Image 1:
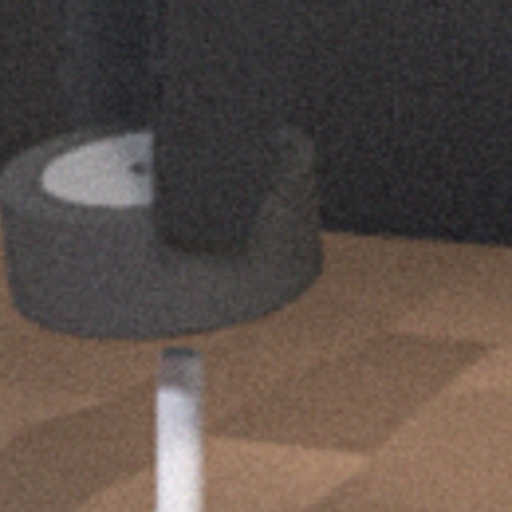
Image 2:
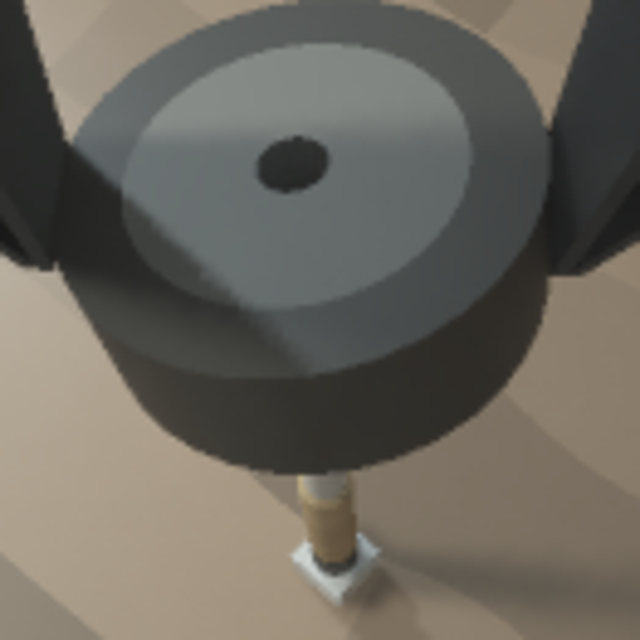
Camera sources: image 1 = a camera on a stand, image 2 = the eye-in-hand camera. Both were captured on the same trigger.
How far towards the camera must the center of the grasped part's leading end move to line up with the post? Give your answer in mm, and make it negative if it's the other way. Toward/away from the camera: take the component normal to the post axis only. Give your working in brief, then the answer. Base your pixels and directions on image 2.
Image 2: lower end at (323, 279), post at (304, 333)
Image 1: lower end at (166, 282), post at (180, 351)
Let g be the gap along the axis, d the offset away from image 2's camera, and s the offset to the right in image 2
s ≈ 3.0 mm
In image 2 it looks 6.0 mm out along the axis: 0.43 g + 0.9 d - 0.02 s = 6.0
In image 1 it looks 11.3 mm out along the axis: 0.97 g - 0.08 d + 0.21 s = 11.3
Solving: g = 11.1 mm, d = 1.4 mm
Answer: 1.4

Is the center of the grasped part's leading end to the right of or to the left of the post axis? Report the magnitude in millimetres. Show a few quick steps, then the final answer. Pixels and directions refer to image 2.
Lower end at (323, 279), post at (304, 333)
Gap along the axis ≈ 11.0 mm
Pushed straight on, it lands at (327, 320)
Its miss has a component of 24.3 px to the right
Scale that way ≈ 7.99 px/mm
Offset = 24.3 / 7.99 = 3.0 mm
Answer: 3.0 mm right

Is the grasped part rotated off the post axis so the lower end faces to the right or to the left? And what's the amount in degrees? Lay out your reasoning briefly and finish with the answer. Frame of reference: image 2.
Lower end at (323, 279)
10 mm back along its center line: (309, 225)
If it were straight, that would be at (319, 235)
The difference has a component of 9.3 px to the left
At about 9.19 px/mm, that's 9.3 / 9.19 = 1.0 mm
Its tail end leans asin(1.0 / 10) = 6° that way, so its lower end points to the right
Answer: 6° right

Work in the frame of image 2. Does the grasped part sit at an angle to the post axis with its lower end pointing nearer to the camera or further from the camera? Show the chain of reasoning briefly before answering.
Lower end at (323, 279)
10 mm back along its center line: (309, 225)
If it were straight, that would be at (319, 235)
The difference has a component of 12.2 px further from the camera
At about 7.82 px/mm, that's 12.2 / 7.82 = 1.6 mm
Its tail end leans asin(1.6 / 10) = 9° that way, so its lower end points nearer to the camera
Answer: Nearer
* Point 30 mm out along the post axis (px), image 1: (182, 169)
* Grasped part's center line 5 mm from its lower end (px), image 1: (163, 253)
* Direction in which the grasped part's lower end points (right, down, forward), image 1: [0.13, 0.90, 0.41]
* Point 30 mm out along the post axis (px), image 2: (287, 206)
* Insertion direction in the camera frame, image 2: [0.05, 0.46, 0.88]
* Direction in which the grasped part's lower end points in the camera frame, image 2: [0.17, 0.58, 0.80]
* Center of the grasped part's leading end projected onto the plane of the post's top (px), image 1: (165, 348)

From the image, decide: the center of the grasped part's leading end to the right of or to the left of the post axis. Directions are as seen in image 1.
Left

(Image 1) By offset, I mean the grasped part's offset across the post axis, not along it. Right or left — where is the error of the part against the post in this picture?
Left

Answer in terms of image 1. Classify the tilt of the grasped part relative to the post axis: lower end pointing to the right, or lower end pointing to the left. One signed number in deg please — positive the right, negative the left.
6

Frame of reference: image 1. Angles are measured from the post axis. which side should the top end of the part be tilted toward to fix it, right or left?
right
